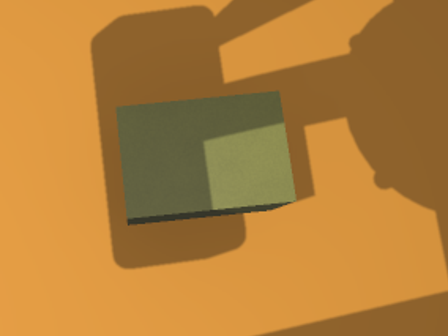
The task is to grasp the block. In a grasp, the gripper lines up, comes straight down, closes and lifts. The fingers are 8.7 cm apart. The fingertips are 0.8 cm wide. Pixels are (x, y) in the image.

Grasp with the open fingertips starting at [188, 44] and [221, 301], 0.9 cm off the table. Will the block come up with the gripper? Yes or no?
Yes
